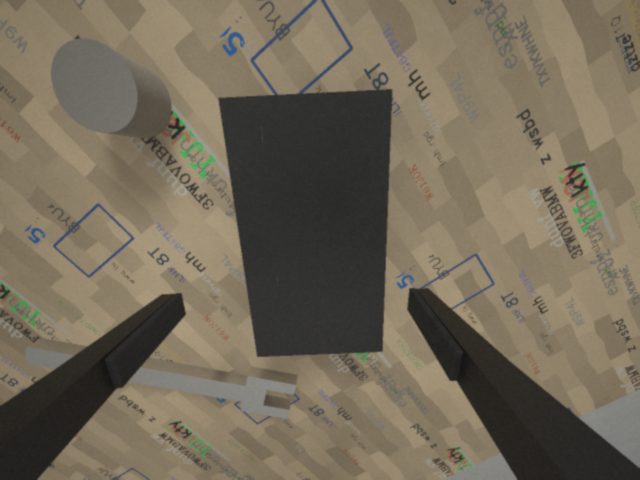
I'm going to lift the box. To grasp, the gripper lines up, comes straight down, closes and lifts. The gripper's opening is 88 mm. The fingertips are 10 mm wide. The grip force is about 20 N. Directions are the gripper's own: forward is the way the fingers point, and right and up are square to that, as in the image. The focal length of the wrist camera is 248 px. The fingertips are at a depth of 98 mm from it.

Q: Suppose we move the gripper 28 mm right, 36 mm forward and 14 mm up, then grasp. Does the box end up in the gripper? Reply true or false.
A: false

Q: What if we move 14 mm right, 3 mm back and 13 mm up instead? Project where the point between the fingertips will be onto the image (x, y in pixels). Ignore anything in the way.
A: (331, 274)

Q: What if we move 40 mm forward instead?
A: (302, 262)

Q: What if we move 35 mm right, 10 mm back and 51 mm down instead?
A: (383, 420)

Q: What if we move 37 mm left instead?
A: (203, 302)

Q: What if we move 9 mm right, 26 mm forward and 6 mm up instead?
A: (319, 260)

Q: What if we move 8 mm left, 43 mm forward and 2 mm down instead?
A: (288, 264)

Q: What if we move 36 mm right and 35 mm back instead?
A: (421, 370)

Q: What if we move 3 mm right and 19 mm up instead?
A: (302, 254)
